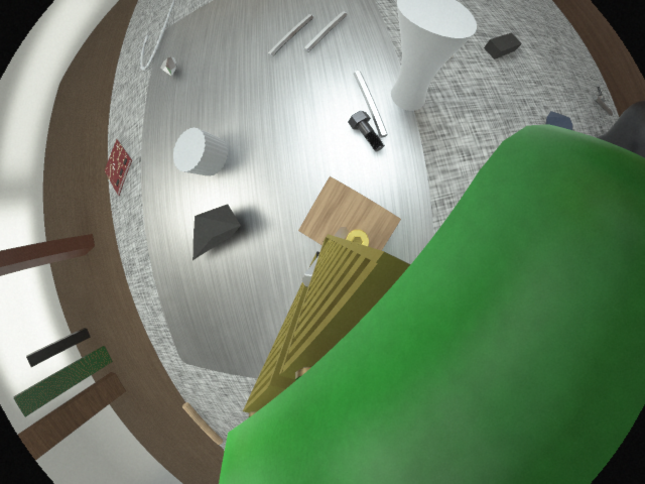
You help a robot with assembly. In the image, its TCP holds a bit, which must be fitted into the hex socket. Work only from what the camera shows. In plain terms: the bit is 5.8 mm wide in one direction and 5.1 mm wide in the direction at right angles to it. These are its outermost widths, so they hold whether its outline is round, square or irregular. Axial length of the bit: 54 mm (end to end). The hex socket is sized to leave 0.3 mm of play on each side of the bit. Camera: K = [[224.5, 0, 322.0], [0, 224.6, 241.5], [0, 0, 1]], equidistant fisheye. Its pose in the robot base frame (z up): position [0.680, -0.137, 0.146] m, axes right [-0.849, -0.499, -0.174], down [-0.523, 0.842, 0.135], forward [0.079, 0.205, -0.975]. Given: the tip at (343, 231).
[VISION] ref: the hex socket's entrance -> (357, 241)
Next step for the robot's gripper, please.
Tilt the bit's tail end 7.7° to the right and 13.4° toward the top of the picture, pivoting on its tip. Shift the bit 0.75 cm to the right and 0.70 cm toward the bottom of the picture. Then guide it straight in.
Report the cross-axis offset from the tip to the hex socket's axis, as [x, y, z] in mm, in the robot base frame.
[-10.0, 2.2, 0.0]
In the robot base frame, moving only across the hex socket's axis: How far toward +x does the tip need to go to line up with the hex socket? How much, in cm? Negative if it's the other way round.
-1.00
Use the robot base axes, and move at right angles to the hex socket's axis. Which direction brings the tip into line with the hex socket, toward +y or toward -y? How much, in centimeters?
0.22 cm +y
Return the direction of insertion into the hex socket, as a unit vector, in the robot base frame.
[0.00, 0.00, -1.00]
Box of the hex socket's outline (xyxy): [352, 237, 362, 246]
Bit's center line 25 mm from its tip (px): (331, 248)
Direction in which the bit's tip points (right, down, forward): [0.30, -0.36, 0.89]
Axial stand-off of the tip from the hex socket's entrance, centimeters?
Can't tell exactly from nearly end-on: probably 0.10 to 1.50 cm. A look from the side would help.
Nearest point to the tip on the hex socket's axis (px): (357, 244)
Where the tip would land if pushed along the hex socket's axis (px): (344, 229)
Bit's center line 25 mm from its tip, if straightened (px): (338, 236)
